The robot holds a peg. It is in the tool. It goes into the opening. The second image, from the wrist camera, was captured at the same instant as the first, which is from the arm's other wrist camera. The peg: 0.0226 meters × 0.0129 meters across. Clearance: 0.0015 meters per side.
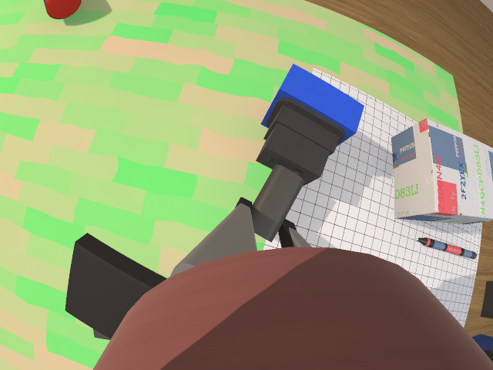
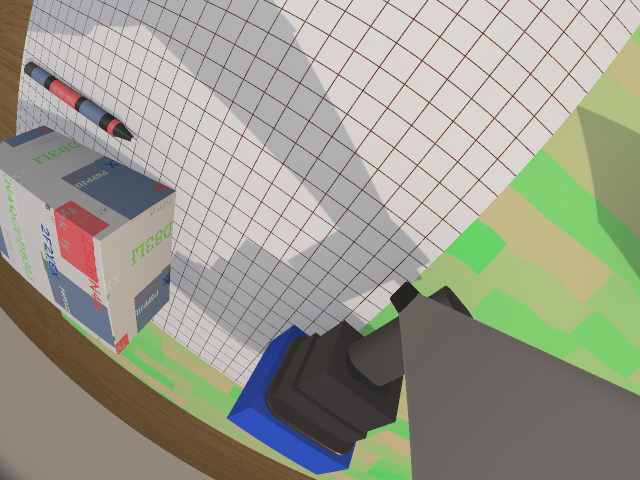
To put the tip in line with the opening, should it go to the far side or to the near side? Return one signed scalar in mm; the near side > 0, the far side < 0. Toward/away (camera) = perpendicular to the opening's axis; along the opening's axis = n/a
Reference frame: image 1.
0

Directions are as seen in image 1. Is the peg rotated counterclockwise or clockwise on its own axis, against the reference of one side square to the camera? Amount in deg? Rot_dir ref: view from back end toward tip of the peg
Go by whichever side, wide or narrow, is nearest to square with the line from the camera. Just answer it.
Clockwise, 11 deg

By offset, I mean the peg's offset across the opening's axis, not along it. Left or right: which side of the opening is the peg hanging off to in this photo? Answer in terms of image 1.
right

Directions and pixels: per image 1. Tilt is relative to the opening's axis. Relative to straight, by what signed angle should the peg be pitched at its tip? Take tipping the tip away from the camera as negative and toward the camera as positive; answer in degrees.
-5°
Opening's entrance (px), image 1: (286, 168)
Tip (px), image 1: (289, 173)
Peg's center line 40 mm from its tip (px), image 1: (259, 227)
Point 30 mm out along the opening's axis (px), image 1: (267, 209)
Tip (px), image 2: (367, 364)
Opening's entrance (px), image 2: (369, 370)
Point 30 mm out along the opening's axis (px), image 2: (426, 340)
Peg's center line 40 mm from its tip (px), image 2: (451, 317)
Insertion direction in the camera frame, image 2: [-0.62, 0.57, 0.54]
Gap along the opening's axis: 2 mm
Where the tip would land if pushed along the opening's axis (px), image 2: (363, 367)
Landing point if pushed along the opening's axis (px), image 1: (291, 170)

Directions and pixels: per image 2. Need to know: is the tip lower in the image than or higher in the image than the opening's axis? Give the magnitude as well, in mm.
Higher, 3 mm

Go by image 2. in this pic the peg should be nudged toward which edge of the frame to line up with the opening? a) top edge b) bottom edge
b

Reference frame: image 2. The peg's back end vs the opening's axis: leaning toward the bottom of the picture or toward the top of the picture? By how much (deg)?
0 deg
